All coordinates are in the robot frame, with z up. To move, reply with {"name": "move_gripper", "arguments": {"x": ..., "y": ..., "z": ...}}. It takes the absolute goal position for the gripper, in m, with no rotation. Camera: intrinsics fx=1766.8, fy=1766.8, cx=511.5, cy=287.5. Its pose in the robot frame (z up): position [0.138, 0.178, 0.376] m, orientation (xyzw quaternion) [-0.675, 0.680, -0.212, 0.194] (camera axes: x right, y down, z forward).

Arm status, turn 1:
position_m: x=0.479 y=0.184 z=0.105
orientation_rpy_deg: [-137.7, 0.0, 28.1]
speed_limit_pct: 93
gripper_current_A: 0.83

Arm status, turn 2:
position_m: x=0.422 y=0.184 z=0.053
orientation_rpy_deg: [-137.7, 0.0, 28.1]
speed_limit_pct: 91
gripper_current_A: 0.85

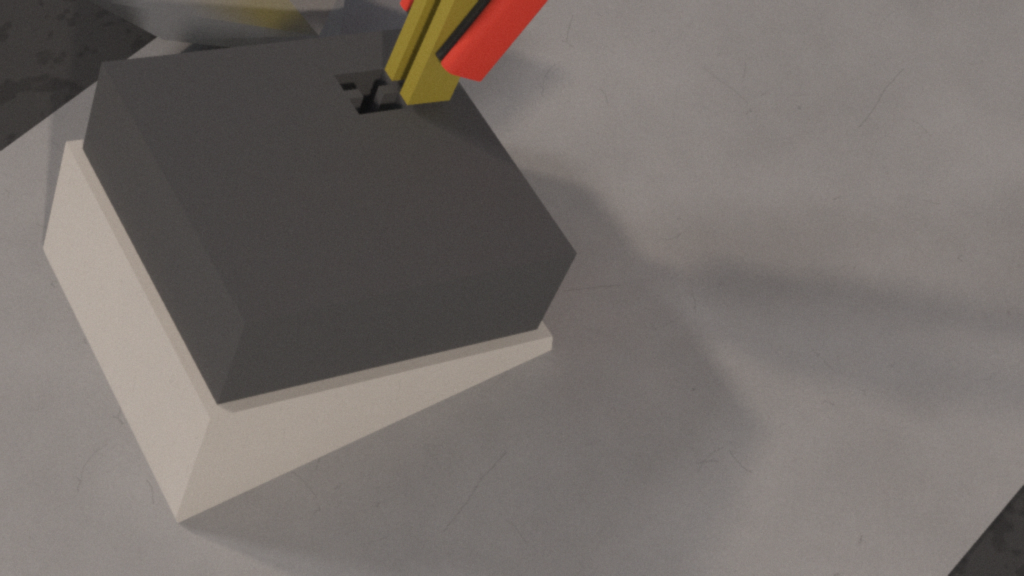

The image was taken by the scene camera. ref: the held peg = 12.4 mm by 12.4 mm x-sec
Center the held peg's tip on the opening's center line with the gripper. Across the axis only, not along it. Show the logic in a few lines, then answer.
Now at x=0.422 y=0.184 z=0.053
Move by x=-0.004 y=0.011 z=0.004
x: 0.422 - 0.004 = 0.418
y: 0.184 + 0.011 = 0.195
z: 0.053 + 0.004 = 0.057
Answer: {"name": "move_gripper", "arguments": {"x": 0.418, "y": 0.195, "z": 0.057}}

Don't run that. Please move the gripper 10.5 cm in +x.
{"name": "move_gripper", "arguments": {"x": 0.527, "y": 0.184, "z": 0.053}}

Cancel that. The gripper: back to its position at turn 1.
{"name": "move_gripper", "arguments": {"x": 0.479, "y": 0.184, "z": 0.105}}
